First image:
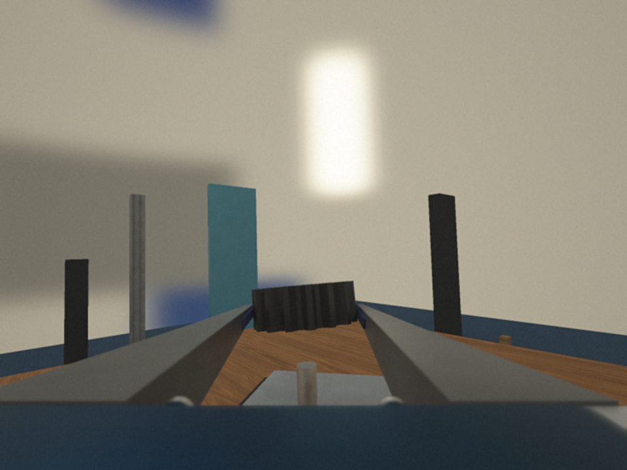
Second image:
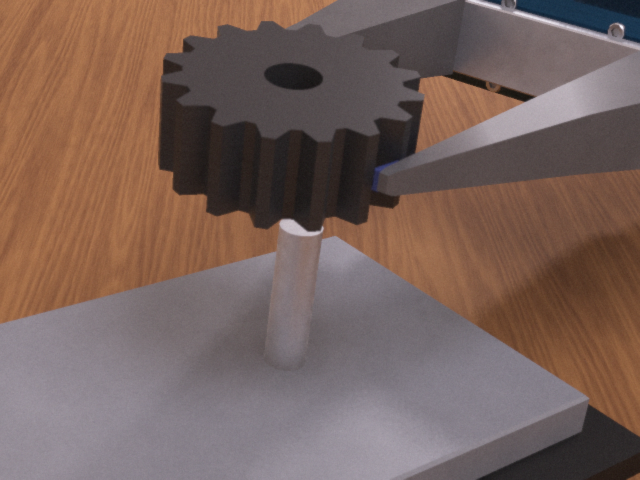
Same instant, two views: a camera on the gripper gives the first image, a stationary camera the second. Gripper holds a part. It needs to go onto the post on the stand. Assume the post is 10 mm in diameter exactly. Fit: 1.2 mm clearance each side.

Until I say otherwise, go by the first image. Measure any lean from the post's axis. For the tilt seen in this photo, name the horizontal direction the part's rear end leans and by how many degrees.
Left, 3.2°

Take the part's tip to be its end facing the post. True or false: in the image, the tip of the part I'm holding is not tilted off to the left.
True

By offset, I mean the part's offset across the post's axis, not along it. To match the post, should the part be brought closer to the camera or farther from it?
Closer

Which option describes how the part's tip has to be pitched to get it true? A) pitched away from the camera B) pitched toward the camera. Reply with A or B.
A

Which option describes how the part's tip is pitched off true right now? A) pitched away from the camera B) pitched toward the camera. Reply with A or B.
B
